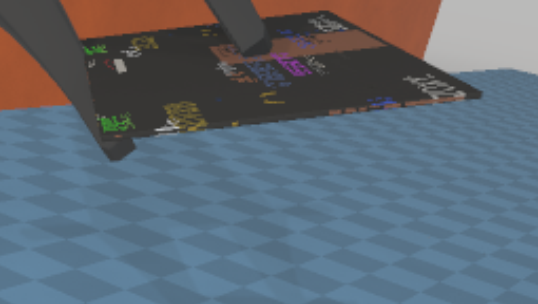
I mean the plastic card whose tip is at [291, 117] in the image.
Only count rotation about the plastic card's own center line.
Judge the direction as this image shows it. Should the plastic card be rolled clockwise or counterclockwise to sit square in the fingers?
counterclockwise
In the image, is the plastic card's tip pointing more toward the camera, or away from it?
toward
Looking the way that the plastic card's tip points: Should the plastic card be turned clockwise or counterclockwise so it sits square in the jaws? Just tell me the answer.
clockwise
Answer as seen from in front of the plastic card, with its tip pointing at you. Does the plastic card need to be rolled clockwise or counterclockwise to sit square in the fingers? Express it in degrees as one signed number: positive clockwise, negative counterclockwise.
-29
